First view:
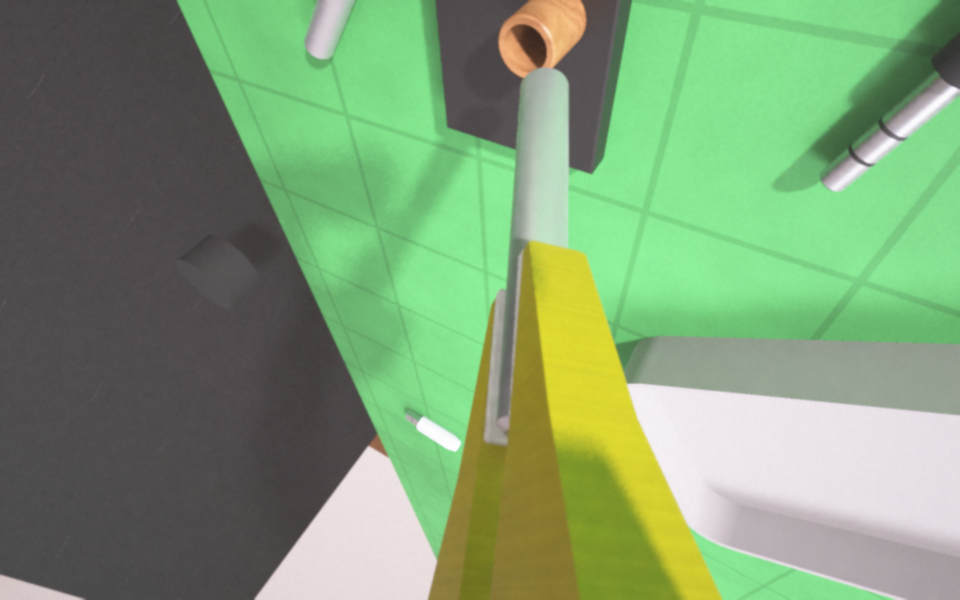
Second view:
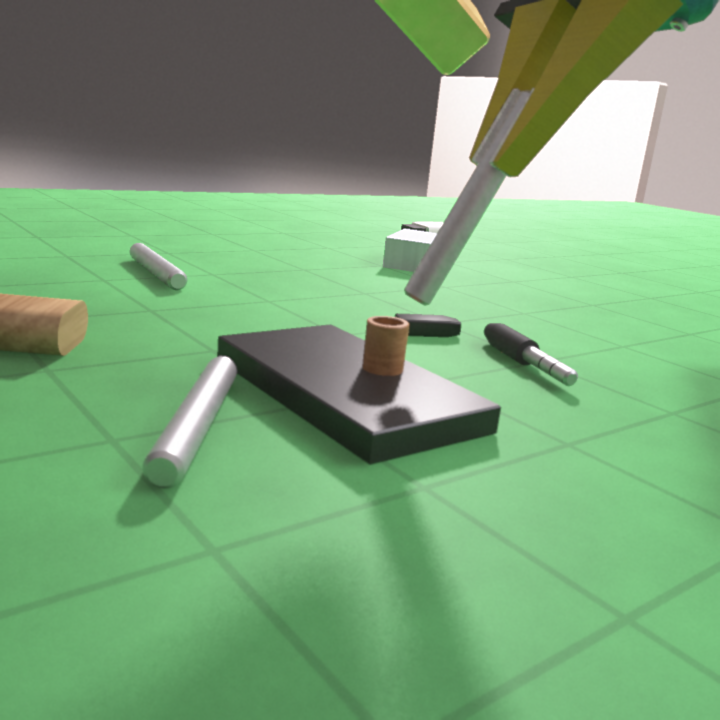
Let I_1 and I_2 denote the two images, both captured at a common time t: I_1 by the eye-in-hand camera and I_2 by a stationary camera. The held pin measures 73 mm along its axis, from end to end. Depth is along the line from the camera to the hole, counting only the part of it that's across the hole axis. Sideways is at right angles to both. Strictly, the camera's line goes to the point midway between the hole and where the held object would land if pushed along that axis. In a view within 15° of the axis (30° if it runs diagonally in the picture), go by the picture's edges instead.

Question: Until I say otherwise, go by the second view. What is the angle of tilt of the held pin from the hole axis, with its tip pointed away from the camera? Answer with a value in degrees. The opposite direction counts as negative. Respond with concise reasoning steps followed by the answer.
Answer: If it were straight, the held pin would be seen about 77° from end-on
It's seen about 89° from end-on
Its rear end leans 89 - 77 = 12° farther from the camera, so its tip points closer to the camera
So: -12
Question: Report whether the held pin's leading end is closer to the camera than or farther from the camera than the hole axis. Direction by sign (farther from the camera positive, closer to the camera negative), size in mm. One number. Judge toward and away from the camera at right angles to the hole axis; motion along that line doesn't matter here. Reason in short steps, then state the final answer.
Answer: The second view: tip at [414, 300], hole at [388, 321]
The first view: tip at [544, 84], hole at [525, 49]
Let g be the gap along the axis, d the offset away from the second view's camera, and s the offset to the right in the second view
s ≈ 7.8 mm
In the second view it looks 7.8 mm out along the axis: 0.97 g + 0.26 d = 7.8
In the first view it looks 1.3 mm out along the axis: 0.6 g - 0.8 d - 0.01 s = 1.3
Solving: g = 7.1 mm, d = 3.6 mm
So: 3.6
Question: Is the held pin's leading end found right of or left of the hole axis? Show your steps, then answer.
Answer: Tip at [414, 300], hole at [388, 321]
Gap along the axis ≈ 7.1 mm
Pushed straight in, it lands at [412, 321]
Its miss has a component of 24.0 px right
Scale that way ≈ 3.07 px/mm
Offset = 24.0 / 3.07 = 7.8 mm
So: right
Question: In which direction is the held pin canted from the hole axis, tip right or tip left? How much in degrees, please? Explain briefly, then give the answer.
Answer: Tip at [414, 300]
30 mm back along its center line: [463, 219]
If it were straight, that would be at [426, 206]
The difference has a component of 38.7 px right
At about 3.17 px/mm, that's 38.7 / 3.17 = 12.2 mm
Its rear end leans asin(12.2 / 30) = 24° that way, so its tip points left
So: left, 24°
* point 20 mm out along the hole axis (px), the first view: [478, 94]
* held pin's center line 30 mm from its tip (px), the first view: [540, 194]
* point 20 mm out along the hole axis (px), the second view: [394, 260]
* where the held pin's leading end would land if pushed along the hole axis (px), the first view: [559, 68]
